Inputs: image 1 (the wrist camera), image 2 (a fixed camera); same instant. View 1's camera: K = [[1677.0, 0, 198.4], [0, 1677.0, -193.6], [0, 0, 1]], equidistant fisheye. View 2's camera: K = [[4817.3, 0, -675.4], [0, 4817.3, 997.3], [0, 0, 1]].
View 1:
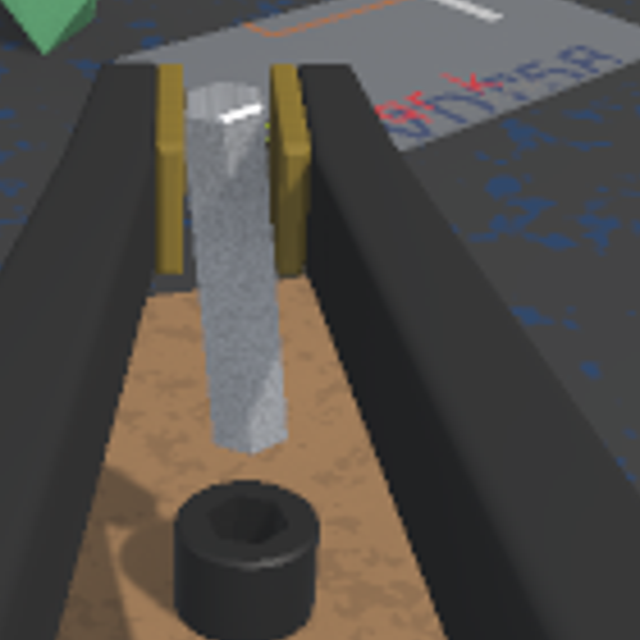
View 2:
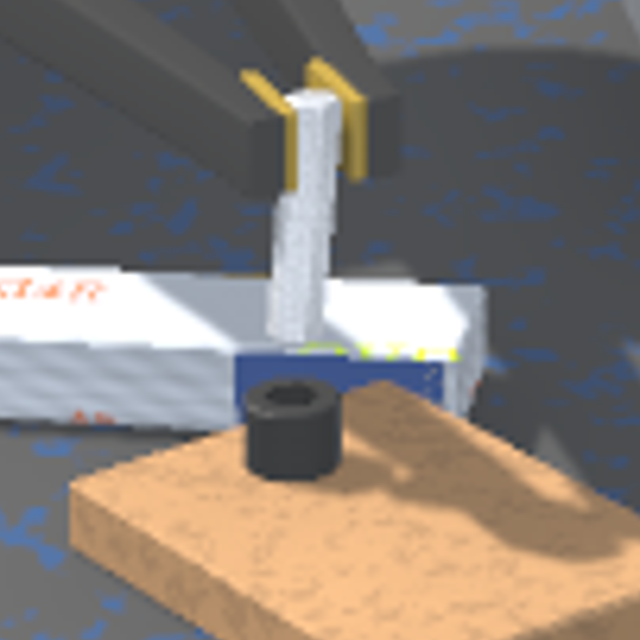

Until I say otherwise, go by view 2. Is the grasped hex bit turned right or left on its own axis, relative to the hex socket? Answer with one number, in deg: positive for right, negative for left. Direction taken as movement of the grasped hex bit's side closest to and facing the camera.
-15

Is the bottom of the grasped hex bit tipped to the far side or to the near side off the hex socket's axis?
near side

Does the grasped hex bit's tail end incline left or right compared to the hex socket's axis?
right

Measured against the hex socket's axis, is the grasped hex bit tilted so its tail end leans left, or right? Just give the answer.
right

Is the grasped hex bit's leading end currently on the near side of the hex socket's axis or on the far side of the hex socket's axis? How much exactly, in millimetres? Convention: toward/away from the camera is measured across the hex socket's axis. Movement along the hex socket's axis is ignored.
near side, 0.8 mm
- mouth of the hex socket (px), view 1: (247, 519)
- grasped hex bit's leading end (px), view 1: (250, 433)
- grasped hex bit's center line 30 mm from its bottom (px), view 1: (222, 110)
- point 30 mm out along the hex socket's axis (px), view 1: (259, 210)
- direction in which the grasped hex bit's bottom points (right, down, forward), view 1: [0.08, 0.96, 0.26]
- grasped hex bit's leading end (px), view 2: (294, 336)
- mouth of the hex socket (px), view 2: (291, 395)
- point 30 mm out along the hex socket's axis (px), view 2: (290, 173)
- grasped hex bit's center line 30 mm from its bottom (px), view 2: (314, 105)
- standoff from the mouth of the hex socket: 8.5 mm
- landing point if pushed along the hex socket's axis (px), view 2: (294, 398)
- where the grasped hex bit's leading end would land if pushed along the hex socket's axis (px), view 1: (246, 513)
